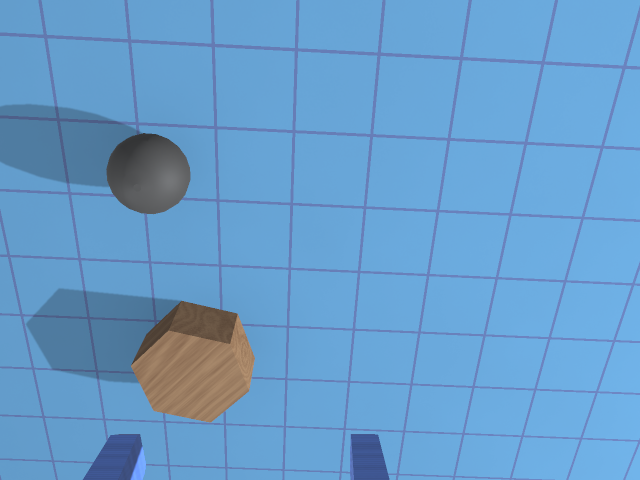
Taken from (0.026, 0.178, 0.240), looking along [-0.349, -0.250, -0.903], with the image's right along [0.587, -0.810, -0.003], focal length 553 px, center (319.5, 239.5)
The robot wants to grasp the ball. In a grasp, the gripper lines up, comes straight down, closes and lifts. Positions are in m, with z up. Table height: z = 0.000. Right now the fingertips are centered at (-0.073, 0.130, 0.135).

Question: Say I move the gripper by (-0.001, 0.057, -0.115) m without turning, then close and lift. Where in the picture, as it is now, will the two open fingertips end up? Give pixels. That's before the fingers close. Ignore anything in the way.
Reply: (102, 179) and (228, 178)

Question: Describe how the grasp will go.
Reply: It's held firmly, and lifts cleanly.

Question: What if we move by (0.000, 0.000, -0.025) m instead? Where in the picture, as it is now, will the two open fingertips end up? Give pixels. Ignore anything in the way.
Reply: (167, 384) and (346, 384)

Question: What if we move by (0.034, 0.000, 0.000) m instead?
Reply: (211, 363) and (437, 363)
